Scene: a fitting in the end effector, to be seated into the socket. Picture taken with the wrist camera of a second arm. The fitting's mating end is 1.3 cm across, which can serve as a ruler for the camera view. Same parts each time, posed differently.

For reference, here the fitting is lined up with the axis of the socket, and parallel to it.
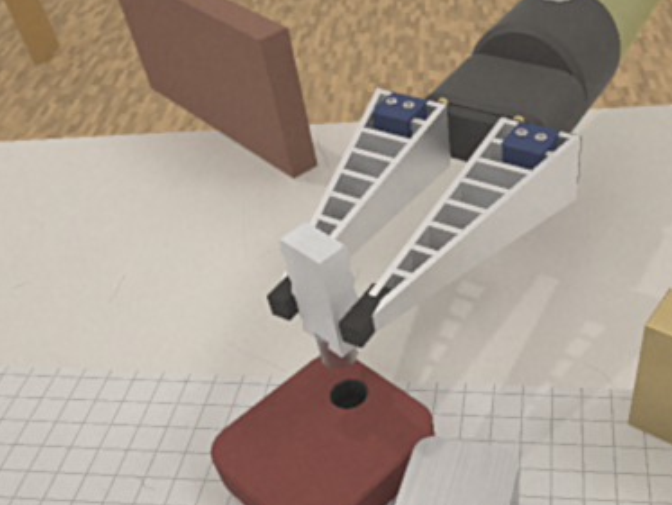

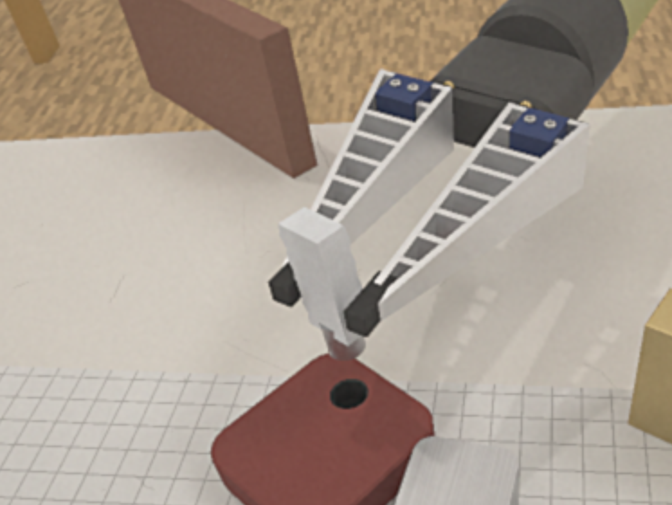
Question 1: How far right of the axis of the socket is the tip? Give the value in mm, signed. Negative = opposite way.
3.2
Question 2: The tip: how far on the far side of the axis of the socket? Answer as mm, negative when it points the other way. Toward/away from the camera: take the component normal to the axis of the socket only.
-3.5
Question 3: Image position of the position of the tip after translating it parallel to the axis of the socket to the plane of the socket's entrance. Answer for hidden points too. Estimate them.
(359,398)
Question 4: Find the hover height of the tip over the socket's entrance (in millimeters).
27.5 mm

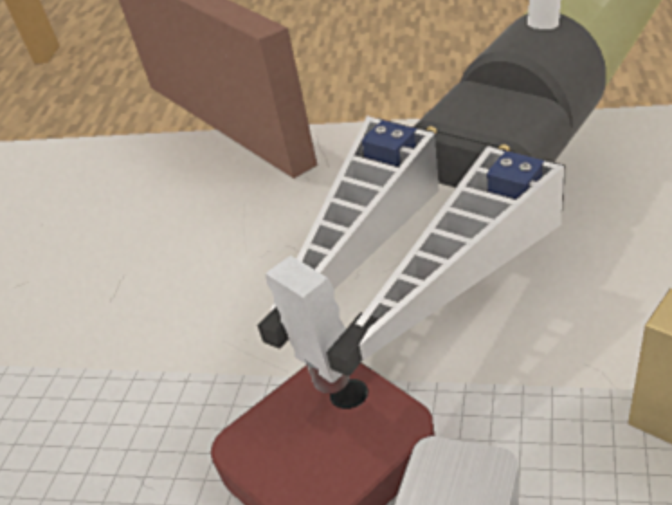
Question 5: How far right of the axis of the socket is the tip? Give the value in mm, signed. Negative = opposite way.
-4.8
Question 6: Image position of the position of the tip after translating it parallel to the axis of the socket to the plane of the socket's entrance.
(336,396)
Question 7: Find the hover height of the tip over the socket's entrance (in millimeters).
9.3 mm

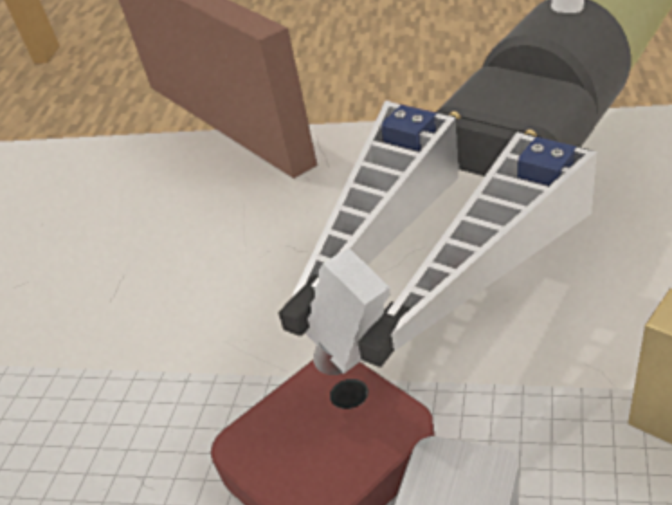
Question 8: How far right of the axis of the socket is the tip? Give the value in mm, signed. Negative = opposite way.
-3.1
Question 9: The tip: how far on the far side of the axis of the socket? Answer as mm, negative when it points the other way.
1.3
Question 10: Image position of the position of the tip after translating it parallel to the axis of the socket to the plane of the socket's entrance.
(340,393)
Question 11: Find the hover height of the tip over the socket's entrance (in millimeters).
18.5 mm

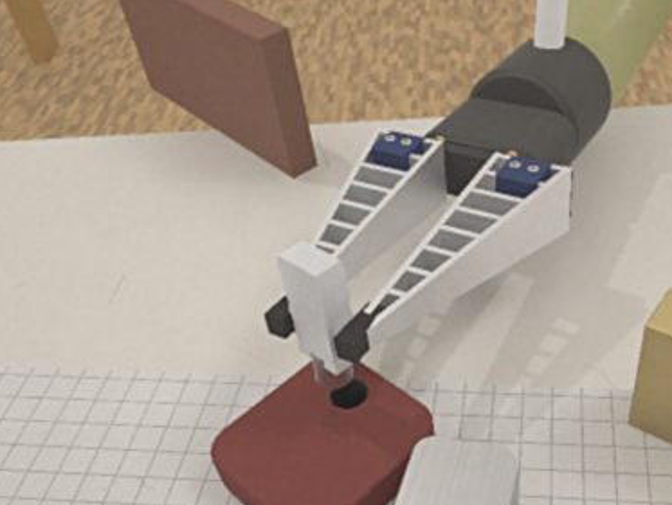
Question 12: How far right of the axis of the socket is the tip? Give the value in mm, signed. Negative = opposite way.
-3.4
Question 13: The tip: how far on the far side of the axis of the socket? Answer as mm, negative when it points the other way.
-2.6
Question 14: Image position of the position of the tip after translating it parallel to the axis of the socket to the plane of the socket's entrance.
(341,401)
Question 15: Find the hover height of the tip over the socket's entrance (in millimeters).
13.9 mm

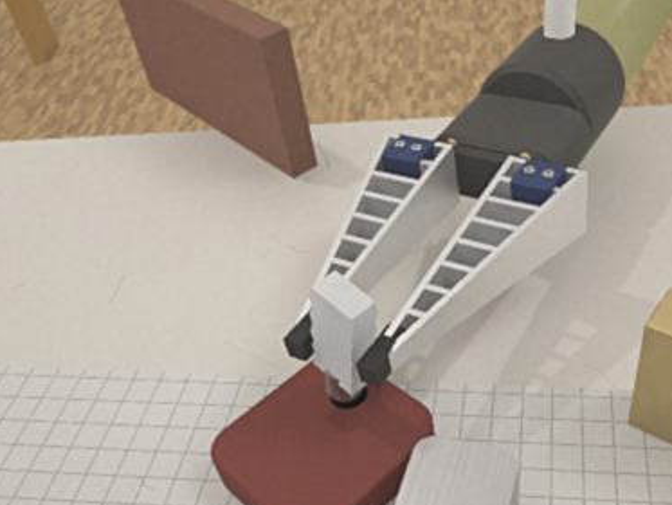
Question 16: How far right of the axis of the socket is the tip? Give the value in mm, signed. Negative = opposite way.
-1.2
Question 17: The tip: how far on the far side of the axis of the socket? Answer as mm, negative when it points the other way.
-1.2
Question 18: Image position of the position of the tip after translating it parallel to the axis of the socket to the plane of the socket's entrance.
(346,396)
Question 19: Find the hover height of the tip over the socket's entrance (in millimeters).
5.6 mm
